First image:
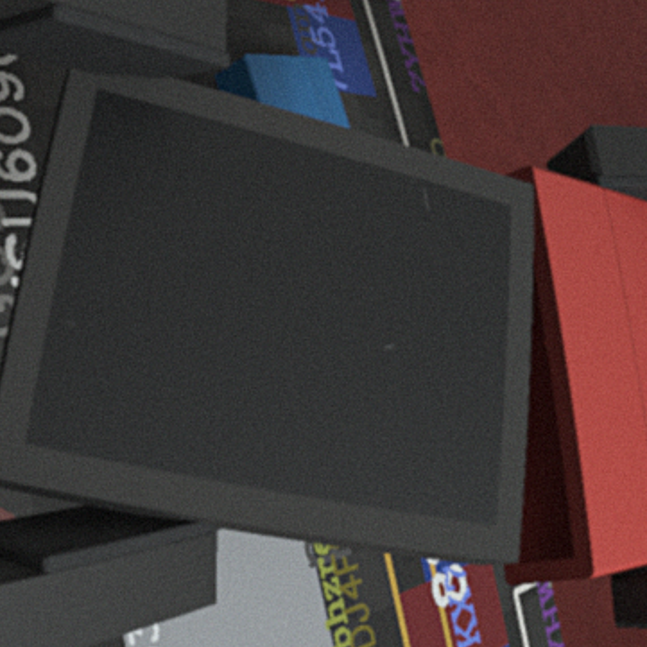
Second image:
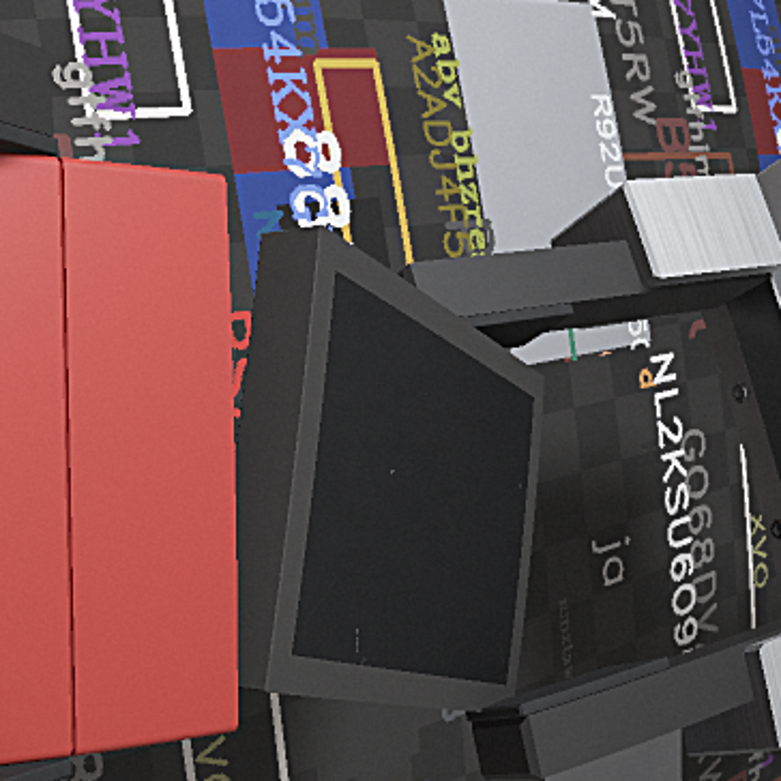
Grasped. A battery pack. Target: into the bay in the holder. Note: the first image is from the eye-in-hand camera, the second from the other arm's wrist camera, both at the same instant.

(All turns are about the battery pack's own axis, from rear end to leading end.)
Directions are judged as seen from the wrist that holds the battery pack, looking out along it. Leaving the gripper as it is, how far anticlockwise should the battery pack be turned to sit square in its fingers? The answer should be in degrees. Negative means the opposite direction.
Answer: -16.9
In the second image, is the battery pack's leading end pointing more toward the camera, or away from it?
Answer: toward
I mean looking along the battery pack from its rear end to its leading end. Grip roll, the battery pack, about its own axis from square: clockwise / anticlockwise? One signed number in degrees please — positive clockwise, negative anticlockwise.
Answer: -16.9
